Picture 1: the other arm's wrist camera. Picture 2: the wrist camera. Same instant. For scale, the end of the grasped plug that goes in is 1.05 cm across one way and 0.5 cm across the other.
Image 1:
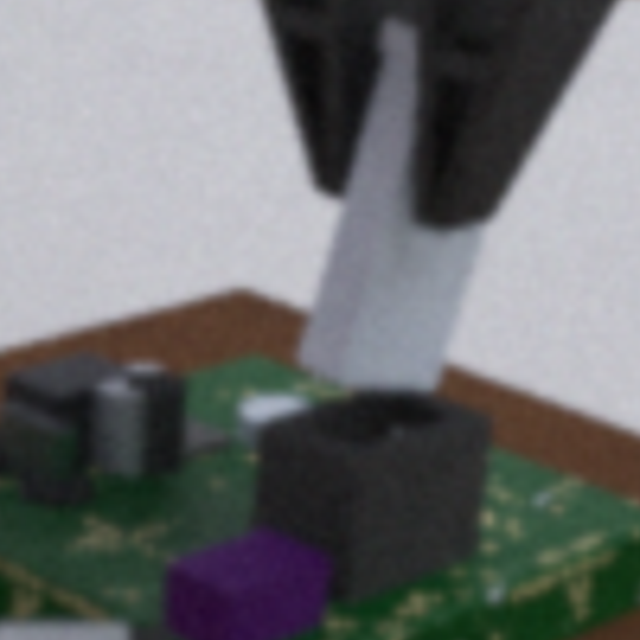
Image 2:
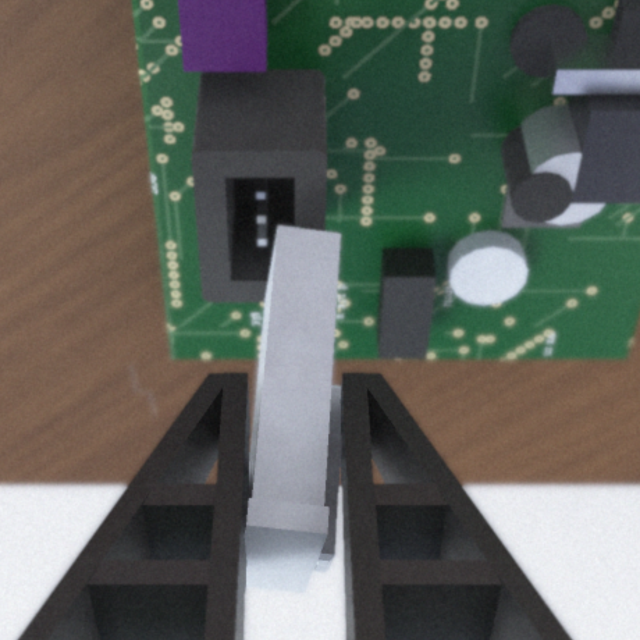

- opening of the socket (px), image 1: (378, 420)
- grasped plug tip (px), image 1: (365, 378)
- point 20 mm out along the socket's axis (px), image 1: (405, 159)
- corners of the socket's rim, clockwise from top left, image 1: (301, 424), (397, 394), (452, 415), (356, 447)
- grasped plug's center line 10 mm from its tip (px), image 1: (404, 253)
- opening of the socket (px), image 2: (261, 231)
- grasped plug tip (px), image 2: (301, 265)
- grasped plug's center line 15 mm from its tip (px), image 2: (288, 425)
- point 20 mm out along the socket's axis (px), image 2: (255, 413)
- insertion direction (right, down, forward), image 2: [0.00, -0.73, 0.69]
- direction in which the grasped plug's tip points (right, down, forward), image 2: [0.07, -0.86, 0.51]
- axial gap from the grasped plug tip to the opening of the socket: 1.9 mm
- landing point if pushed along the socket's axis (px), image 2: (301, 250)
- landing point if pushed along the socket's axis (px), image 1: (363, 401)
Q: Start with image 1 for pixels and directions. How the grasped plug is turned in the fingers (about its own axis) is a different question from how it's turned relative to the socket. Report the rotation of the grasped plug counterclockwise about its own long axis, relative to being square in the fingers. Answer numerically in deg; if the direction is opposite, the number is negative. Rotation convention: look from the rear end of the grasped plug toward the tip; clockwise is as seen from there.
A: -7
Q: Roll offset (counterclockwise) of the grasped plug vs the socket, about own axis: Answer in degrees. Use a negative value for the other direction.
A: -7
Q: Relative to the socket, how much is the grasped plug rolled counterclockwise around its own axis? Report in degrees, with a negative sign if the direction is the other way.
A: -7
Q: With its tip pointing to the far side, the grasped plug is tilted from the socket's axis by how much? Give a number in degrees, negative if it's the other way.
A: -8
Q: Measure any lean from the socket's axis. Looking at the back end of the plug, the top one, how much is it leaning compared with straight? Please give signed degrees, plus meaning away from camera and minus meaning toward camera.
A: +8°
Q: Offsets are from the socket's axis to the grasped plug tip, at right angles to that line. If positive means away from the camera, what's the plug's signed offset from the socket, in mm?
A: +3.7 mm
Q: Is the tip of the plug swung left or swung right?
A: It's swung left.
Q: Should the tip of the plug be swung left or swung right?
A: It should be swung right.
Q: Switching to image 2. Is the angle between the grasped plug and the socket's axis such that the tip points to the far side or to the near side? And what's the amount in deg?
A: near side, 13°
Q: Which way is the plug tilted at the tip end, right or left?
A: Right
